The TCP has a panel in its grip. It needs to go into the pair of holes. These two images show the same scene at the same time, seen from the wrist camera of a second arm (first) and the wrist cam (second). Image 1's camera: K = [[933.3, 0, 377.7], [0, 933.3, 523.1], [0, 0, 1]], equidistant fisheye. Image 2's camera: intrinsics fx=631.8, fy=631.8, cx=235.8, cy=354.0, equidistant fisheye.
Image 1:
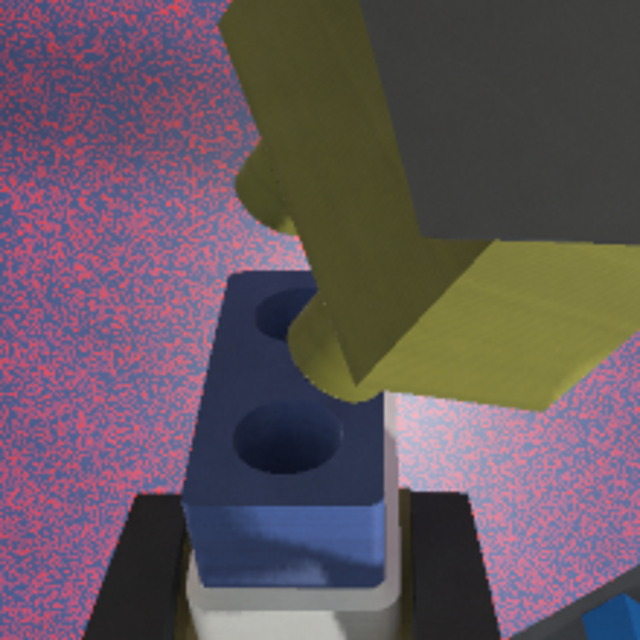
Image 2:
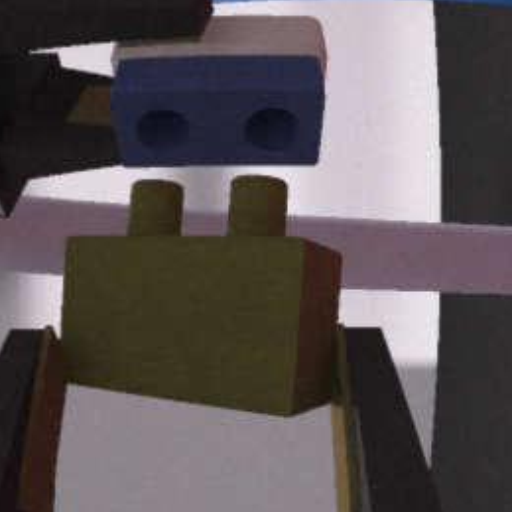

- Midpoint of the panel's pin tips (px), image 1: [300, 278]
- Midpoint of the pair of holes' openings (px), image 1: [294, 369]
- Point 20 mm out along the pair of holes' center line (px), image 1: [281, 180]
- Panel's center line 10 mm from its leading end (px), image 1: [365, 196]
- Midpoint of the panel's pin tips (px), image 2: [206, 181]
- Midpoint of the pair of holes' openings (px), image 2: [218, 130]
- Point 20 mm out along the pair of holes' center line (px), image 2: [214, 216]
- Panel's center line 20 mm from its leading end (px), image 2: [197, 307]
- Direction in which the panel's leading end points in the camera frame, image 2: [0.07, -1.00, -0.07]
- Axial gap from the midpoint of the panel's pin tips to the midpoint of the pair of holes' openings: 0.0113 m
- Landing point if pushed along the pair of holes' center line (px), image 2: [209, 136]
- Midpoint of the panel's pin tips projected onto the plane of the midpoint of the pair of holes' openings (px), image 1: [307, 380]
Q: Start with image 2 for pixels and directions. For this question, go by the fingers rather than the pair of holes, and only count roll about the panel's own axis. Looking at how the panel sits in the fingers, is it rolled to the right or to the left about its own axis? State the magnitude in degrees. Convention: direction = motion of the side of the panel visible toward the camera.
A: 25° left
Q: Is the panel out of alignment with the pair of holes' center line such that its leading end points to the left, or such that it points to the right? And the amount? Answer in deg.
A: 2° right
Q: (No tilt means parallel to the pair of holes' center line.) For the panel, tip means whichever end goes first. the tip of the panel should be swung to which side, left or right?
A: left
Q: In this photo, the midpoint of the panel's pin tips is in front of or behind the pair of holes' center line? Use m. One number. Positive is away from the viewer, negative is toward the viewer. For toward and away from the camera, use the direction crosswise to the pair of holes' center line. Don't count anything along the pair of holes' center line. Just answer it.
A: 0.0014
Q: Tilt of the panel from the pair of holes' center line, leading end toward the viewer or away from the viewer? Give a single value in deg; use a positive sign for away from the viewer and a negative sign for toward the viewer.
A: -34
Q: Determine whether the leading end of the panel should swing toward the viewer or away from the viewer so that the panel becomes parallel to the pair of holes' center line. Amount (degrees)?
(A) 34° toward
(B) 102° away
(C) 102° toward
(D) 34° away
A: D
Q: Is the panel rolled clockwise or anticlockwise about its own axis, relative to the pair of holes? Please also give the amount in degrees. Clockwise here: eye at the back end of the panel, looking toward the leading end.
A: 24° anticlockwise
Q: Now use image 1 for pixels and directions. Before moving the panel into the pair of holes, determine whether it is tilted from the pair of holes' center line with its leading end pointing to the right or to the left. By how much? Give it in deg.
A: 33° left
